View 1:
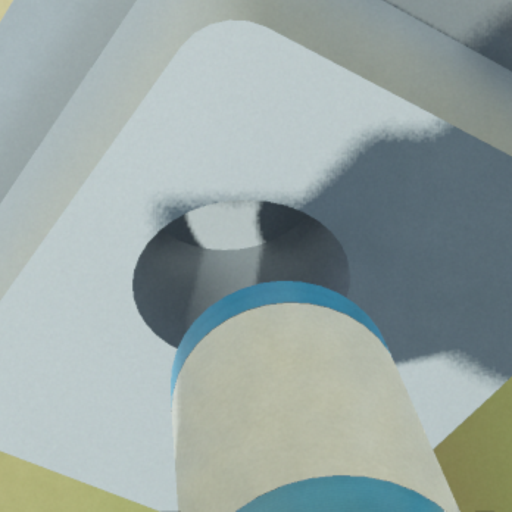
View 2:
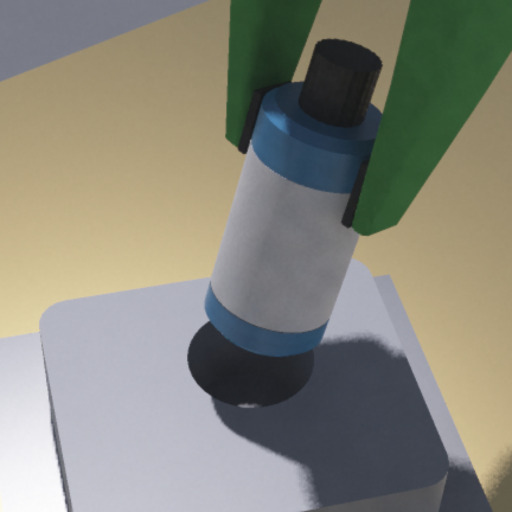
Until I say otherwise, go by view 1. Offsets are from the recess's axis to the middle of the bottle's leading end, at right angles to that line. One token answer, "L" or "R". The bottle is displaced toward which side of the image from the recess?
R
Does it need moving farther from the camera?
No.
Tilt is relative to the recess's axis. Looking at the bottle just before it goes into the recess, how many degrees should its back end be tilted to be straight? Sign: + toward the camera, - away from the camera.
-18°
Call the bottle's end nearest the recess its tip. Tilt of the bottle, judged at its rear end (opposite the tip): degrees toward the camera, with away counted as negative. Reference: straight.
18°
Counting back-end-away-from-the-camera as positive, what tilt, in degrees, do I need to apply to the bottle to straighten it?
18 degrees
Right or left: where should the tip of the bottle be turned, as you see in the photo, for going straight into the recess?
right
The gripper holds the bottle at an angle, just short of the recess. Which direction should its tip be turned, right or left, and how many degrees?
Right, 3 degrees
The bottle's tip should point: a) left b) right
b
